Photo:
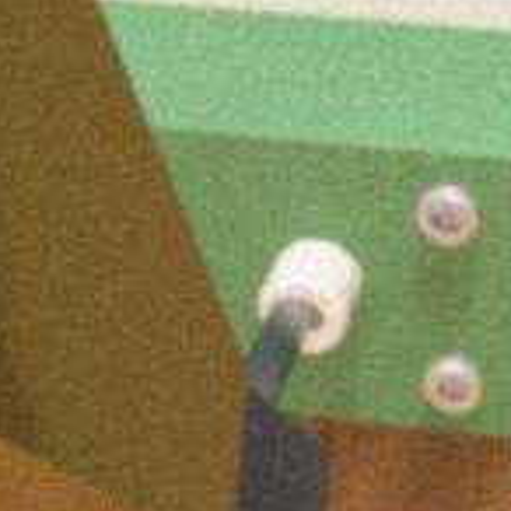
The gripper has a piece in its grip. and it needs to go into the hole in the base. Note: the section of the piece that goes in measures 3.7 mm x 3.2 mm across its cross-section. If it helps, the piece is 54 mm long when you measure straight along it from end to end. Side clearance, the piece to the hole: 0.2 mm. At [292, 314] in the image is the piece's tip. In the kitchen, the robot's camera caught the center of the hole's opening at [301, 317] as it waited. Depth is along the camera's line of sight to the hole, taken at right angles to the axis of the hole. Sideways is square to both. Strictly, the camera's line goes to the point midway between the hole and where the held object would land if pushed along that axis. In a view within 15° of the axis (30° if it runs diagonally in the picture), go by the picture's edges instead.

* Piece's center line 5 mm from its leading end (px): [275, 348]
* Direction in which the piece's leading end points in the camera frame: [0.22, -0.61, 0.76]
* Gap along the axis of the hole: 0 mm
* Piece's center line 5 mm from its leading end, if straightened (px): [275, 350]
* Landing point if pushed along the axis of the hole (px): [293, 313]

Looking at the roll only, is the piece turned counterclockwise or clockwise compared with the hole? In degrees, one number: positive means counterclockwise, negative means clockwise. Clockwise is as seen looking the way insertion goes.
+16.9
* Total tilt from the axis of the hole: 2.2 degrees
